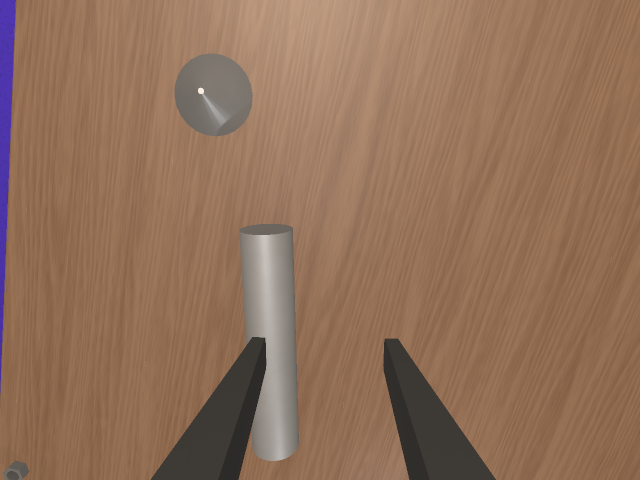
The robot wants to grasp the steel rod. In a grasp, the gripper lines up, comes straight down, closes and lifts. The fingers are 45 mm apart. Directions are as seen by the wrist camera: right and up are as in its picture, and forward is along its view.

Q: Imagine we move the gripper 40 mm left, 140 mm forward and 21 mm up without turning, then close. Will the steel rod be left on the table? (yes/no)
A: yes
